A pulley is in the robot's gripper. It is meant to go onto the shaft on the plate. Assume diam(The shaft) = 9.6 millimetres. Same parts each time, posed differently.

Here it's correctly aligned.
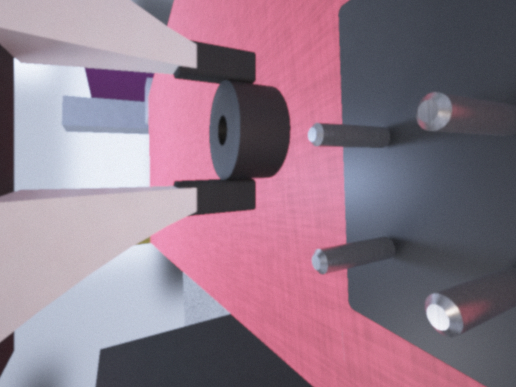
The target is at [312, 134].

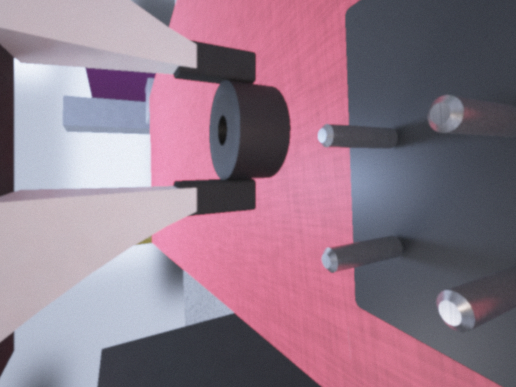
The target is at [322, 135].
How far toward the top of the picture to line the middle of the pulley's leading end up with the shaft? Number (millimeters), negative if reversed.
-0.2
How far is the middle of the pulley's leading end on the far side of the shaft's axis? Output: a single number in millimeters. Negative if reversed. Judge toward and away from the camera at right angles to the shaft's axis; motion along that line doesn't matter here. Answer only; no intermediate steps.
0.0
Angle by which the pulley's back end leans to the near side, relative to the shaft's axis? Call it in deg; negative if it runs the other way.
0

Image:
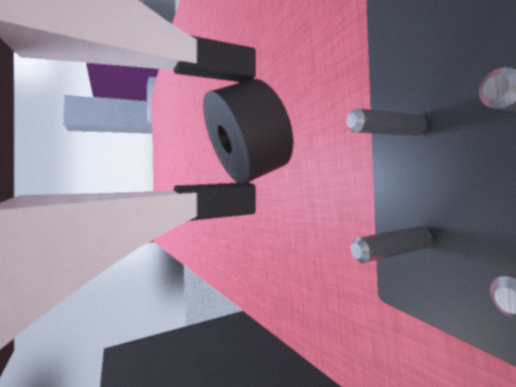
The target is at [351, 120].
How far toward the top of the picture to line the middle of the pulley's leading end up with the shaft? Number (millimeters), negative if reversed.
+3.4
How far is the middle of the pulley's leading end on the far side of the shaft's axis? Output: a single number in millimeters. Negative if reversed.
+9.2
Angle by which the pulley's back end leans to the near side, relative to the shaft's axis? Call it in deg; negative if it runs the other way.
+3

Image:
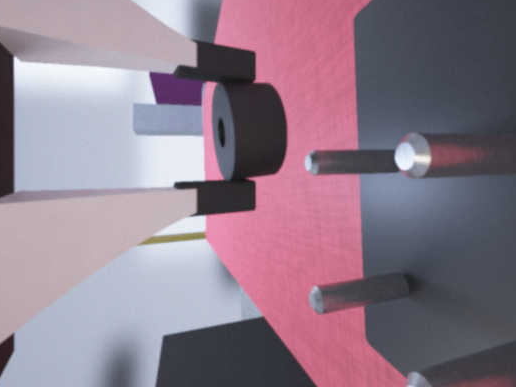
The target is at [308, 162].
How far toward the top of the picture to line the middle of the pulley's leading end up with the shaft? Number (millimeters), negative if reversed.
-12.1
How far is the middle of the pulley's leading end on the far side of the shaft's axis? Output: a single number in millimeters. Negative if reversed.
+2.9
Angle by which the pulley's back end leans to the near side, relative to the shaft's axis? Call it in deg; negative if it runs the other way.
+5

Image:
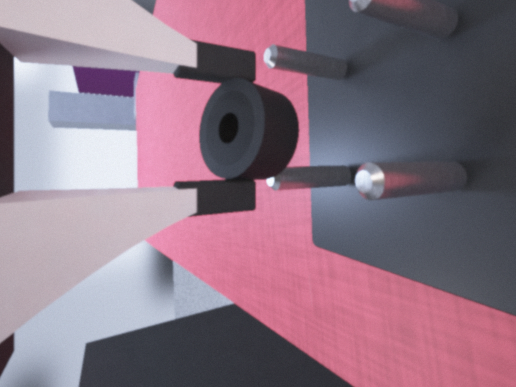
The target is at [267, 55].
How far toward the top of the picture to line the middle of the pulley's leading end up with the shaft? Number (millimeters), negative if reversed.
+29.9
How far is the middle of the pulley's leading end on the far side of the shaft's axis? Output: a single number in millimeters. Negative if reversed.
-16.2
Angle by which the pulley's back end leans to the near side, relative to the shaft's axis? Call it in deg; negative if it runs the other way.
+17
